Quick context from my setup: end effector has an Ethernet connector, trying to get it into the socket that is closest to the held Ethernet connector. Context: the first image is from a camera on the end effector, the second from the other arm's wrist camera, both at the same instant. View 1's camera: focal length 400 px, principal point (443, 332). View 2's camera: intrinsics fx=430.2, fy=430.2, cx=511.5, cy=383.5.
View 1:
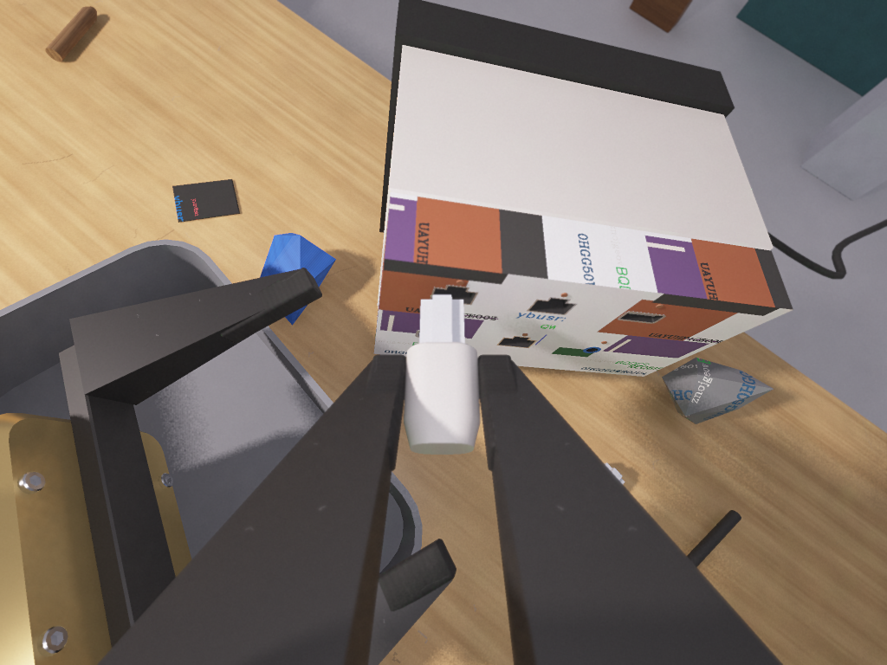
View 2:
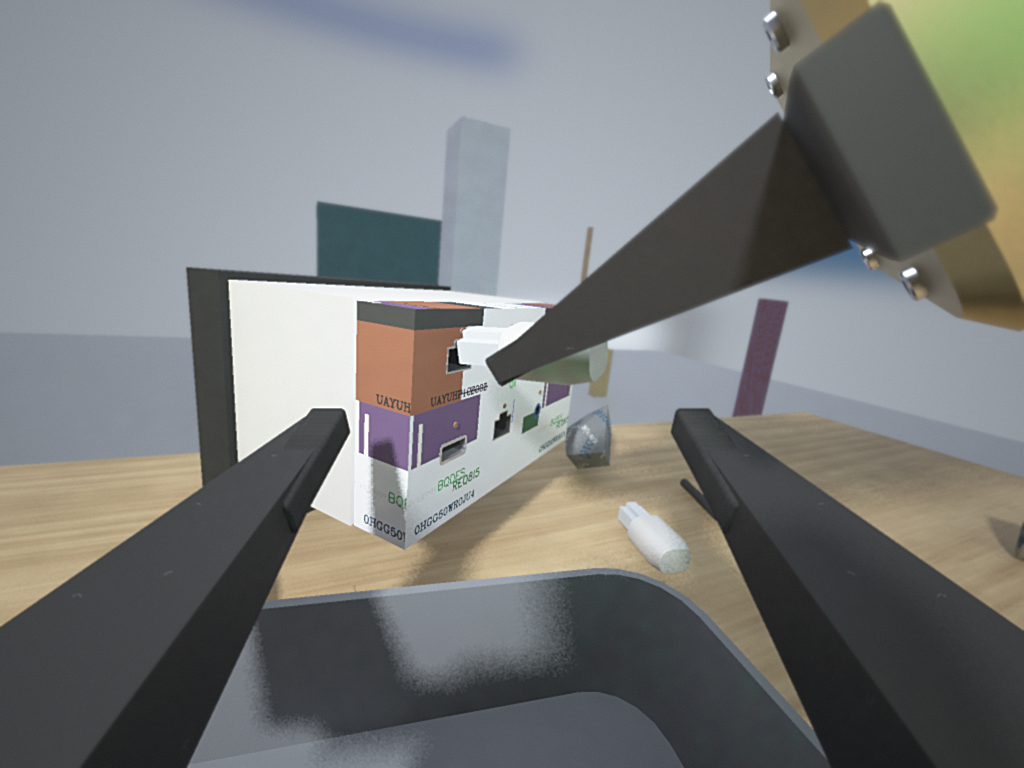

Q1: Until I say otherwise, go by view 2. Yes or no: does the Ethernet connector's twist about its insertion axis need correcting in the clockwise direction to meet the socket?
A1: Yes
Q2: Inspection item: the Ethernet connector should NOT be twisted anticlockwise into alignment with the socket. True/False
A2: True
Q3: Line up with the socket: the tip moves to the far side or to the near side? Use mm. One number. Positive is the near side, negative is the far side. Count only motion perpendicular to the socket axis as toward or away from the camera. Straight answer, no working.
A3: -5.2
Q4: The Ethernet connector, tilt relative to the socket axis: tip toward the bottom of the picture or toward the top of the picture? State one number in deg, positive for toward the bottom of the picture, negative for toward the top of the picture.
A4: +6
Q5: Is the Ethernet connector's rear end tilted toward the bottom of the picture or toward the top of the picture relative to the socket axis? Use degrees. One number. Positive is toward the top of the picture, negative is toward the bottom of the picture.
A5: +6
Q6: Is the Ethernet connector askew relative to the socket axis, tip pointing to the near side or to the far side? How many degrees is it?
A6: far side, 1°
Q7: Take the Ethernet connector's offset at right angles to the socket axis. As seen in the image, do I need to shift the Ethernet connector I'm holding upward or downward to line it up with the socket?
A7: downward
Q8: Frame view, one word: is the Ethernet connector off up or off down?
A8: up
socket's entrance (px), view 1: (453, 296)
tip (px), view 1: (442, 305)
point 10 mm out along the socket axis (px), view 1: (453, 326)
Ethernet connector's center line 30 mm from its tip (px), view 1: (442, 408)
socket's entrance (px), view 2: (459, 358)
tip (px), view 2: (469, 346)
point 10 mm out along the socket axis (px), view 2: (486, 364)
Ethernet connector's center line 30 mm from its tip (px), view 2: (563, 353)
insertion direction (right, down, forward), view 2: [-0.87, -0.19, 0.46]
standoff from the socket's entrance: 6.1 mm
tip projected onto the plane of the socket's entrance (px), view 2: (452, 343)
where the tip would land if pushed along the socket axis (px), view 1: (442, 286)
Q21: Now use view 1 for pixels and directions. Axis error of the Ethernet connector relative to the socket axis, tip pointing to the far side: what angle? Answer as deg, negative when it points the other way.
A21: +6
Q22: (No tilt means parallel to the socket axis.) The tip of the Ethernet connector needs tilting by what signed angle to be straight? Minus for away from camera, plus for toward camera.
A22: +6°
